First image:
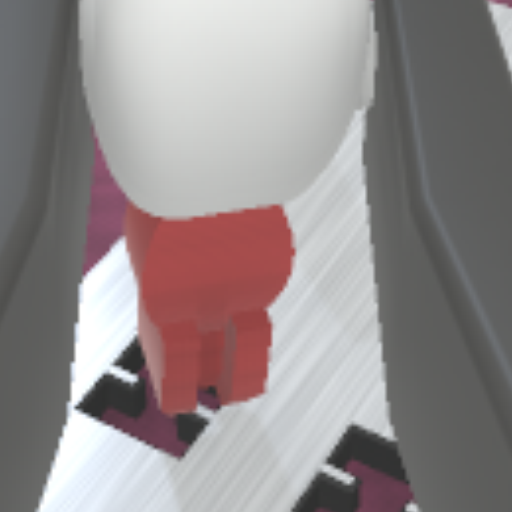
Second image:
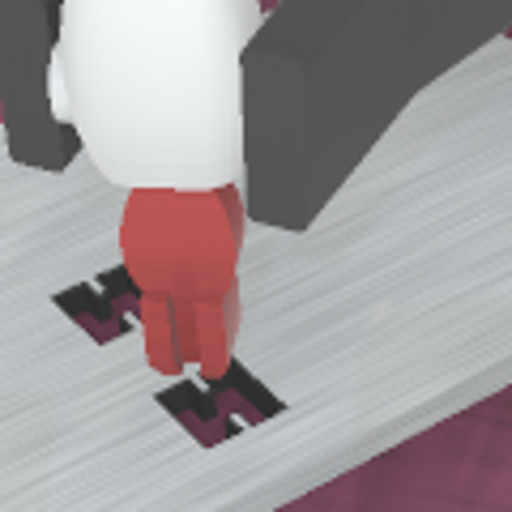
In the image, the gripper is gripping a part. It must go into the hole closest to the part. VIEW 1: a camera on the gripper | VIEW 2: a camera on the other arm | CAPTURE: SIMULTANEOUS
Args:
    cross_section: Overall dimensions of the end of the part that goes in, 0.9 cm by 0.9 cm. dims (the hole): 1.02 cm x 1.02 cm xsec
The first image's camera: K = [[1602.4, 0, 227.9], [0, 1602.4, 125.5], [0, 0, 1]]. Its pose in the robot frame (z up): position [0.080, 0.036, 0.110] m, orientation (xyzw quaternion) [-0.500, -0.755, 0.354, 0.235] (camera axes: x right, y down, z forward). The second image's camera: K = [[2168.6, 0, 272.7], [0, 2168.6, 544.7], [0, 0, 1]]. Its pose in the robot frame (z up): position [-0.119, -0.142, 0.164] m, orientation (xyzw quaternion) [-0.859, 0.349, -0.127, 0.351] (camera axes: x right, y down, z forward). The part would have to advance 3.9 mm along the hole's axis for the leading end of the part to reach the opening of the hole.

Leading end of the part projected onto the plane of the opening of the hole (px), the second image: (198, 383)

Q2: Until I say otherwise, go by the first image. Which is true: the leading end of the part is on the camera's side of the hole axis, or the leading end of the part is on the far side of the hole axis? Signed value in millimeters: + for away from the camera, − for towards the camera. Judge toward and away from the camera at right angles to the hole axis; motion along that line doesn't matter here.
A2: -2.0

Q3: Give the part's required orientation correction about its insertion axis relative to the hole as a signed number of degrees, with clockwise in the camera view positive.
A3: -44.1°

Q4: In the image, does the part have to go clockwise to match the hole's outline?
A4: No.

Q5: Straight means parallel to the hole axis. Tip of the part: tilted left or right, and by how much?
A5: Left by 3.1°
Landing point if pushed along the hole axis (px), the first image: (199, 408)
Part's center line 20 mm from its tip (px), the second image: (180, 205)
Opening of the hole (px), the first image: (160, 391)

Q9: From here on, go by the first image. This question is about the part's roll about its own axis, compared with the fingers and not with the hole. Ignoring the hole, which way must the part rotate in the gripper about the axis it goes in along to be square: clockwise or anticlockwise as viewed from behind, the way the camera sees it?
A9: clockwise

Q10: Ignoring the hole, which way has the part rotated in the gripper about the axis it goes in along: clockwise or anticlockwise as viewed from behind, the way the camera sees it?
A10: anticlockwise
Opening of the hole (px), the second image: (219, 401)

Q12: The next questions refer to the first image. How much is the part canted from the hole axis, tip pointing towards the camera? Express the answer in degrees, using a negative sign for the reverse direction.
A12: -2.5
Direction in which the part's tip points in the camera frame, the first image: [-0.06, 0.74, 0.67]
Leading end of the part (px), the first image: (198, 378)

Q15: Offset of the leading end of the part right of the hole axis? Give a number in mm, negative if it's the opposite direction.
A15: 3.4

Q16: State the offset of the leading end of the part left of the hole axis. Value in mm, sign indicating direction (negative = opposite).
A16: -3.4
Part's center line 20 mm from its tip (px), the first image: (210, 214)
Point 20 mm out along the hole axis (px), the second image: (211, 259)
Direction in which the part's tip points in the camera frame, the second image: [0.06, 0.73, 0.68]
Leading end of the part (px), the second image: (196, 357)
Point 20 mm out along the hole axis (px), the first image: (153, 226)

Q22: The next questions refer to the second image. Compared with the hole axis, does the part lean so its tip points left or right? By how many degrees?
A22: 1.8° right

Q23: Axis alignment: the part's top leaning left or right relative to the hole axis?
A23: Left

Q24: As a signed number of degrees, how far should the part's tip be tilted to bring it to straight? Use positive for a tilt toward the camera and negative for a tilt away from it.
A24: -3.6°

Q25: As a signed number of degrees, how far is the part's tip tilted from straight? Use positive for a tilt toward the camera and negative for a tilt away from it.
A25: +3.6°
